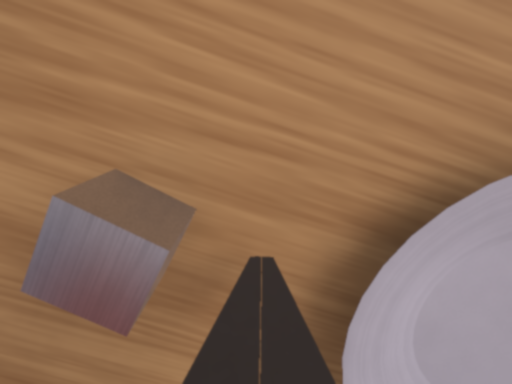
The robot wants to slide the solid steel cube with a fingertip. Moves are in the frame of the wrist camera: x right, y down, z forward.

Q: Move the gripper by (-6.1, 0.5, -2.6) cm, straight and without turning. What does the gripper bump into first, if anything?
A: The solid steel cube

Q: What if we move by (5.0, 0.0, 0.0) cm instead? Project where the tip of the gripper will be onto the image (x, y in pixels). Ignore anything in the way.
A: (383, 262)

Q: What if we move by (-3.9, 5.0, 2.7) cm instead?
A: (182, 349)
